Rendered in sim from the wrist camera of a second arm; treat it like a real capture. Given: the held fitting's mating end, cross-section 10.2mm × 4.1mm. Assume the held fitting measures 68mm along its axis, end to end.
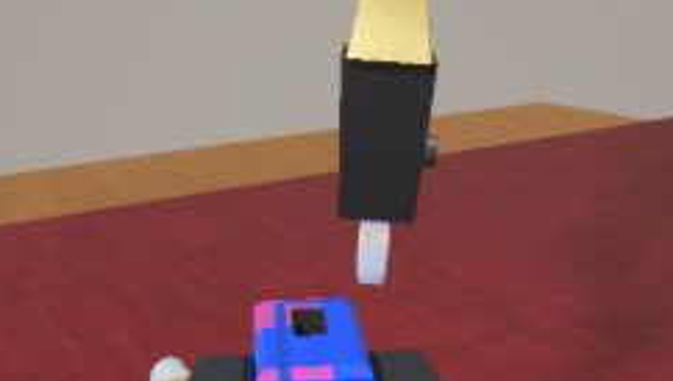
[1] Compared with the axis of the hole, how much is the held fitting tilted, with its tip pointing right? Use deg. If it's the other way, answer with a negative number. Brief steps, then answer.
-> Tip at (370, 273)
30 mm back along its center line: (387, 69)
If it were straight, that would be at (368, 67)
The difference has a component of 18.4 px right
At about 7.23 px/mm, that's 18.4 / 7.23 = 2.5 mm
Its rear end leans asin(2.5 / 30) = 5° that way, so its tip points left
Answer: -5
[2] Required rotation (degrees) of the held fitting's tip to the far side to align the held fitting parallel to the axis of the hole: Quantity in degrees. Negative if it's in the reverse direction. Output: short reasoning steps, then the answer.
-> If it were straight, the held fitting would be seen about 71° from end-on
It's seen about 68° from end-on
Its rear end leans 71 - 68 = 3° to the near side, so its tip points to the far side
Answer: -3
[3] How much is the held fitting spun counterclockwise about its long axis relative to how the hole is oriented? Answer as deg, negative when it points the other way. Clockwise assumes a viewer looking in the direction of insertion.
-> -7
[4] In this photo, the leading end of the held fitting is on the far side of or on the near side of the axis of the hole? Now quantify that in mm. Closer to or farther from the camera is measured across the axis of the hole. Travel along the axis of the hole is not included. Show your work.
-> Tip at (370, 273), hole at (309, 320)
Gap along the axis ≈ 7.3 mm
Pushed straight in, it lands at (370, 319)
Its miss has a component of 0.6 px to the far side
Scale that way ≈ 2.54 px/mm
Offset = 0.6 / 2.54 = 0.2 mm
Answer: 0.2 mm to the far side
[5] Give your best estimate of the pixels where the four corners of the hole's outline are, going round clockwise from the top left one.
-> (292, 308), (321, 307), (326, 334), (295, 335)
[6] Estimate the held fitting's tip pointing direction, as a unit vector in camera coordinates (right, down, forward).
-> [-0.06, 0.96, 0.27]
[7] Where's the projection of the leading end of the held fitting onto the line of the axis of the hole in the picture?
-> (307, 274)
